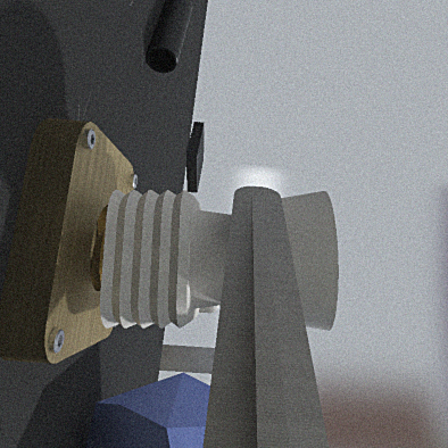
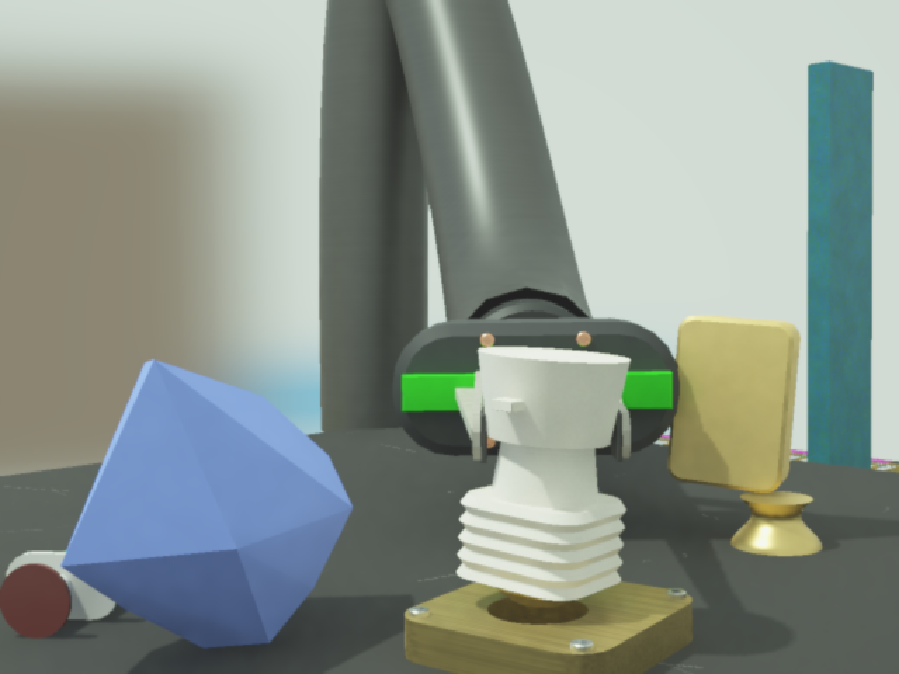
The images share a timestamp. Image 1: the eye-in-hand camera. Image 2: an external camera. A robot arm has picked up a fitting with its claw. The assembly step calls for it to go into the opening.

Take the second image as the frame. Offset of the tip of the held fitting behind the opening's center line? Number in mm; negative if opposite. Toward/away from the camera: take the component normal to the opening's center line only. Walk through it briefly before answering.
The second image: tip at [537, 599], opening at [537, 609]
The first image: tip at [100, 257], opening at [105, 247]
Let g be the gap along the axis, d the offset away from the second image's camera, and s the offset to the right in the second image
s ≈ 0.0 mm
In the second image it looks 2.5 mm out along the axis: 0.96 g + 0.29 d = 2.5
In the first image it looks -0.9 mm out along the axis: 0.96 g - 0.24 d - 0.14 s = -0.9
Solving: g = 0.7 mm, d = 6.4 mm
So: +6.4

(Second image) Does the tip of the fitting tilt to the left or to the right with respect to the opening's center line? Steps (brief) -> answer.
Tip at [537, 599]
50 mm back along its center line: [550, 410]
If it were straight, that would be at [535, 409]
The difference has a component of 14.8 px to the right
At about 3.87 px/mm, that's 14.8 / 3.87 = 3.8 mm
Its tail end leans asin(3.8 / 50) = 4° that way, so its tip points to the left
So: Left
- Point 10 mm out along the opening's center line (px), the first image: [138, 249]
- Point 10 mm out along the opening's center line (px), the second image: [537, 570]
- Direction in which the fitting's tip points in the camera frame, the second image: [-0.06, 1.00, 0.07]
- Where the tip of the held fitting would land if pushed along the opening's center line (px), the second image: [537, 602]
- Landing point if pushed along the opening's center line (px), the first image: [98, 257]
